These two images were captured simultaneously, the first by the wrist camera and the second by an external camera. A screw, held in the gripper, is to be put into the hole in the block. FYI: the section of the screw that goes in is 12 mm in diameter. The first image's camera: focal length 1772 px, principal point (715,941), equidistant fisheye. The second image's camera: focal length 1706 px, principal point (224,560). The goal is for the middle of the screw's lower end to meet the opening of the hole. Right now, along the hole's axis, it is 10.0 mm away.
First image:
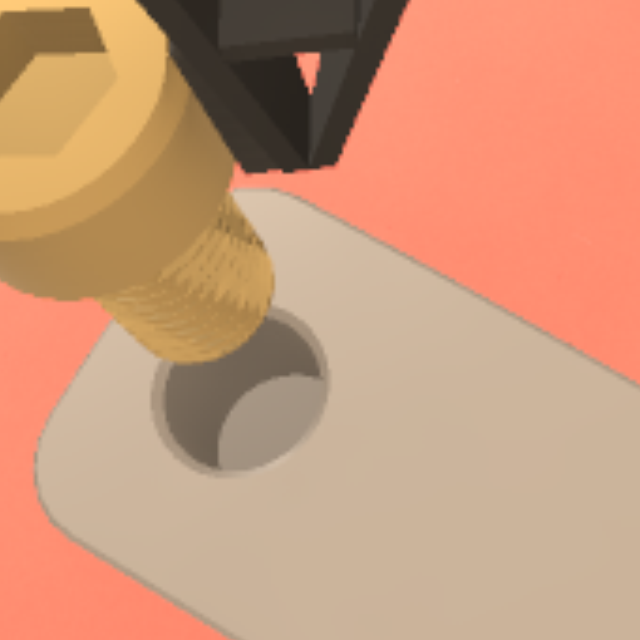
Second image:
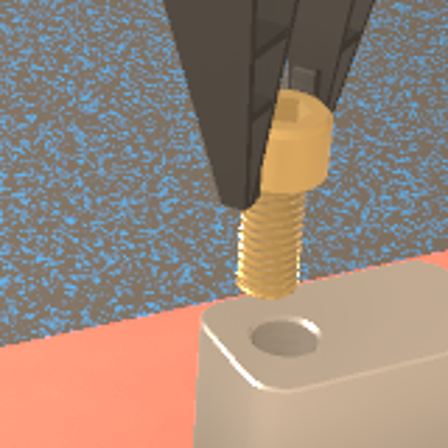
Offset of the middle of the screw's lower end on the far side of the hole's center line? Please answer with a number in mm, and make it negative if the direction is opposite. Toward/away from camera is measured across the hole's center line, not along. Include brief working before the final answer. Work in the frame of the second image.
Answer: The second image: tip at (266,284), hole at (284,335)
The first image: tip at (200,291), hole at (239,389)
Let g be the gap along the axis, d the offset away from the second image's camera, and s the offset to the right in the second image
s ≈ -4.4 mm
In the second image it looks 9.3 mm out along the axis: 0.84 g + 0.54 d = 9.3
In the first image it looks 2.7 mm across the axis (right is positive): 0.97 d - 0.24 s = 2.7
Solving: g = 10.0 mm, d = 1.7 mm
Answer: 1.7
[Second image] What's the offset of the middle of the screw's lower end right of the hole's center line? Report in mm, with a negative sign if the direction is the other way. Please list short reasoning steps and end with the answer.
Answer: Tip at (266,284), hole at (284,335)
Gap along the axis ≈ 10.0 mm
Pushed straight in, it lands at (262,328)
Its miss has a component of 22.7 px left
Scale that way ≈ 5.15 px/mm
Offset = 22.7 / 5.15 = 4.4 mm
Answer: -4.4
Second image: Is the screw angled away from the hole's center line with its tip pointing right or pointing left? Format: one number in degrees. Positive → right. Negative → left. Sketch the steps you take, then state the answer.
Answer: Tip at (266,284)
30 mm back along its center line: (279,140)
If it were straight, that would be at (279,140)
The difference has a component of 0.0 px right
At about 5.58 px/mm, that's 0.0 / 5.58 = 0.0 mm
Its upper end leans asin(0.0 / 30) = 0° that way
Answer: 0
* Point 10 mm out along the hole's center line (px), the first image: (204,350)
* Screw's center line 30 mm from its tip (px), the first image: (64,124)
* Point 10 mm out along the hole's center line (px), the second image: (289,291)
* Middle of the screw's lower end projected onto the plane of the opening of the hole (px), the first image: (235,334)
